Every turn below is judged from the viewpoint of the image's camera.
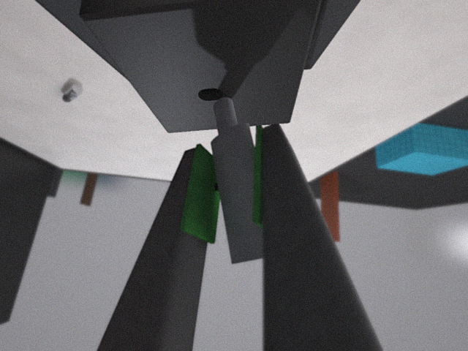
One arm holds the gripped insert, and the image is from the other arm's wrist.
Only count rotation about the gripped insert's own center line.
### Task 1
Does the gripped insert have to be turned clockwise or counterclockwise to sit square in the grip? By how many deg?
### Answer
9° clockwise
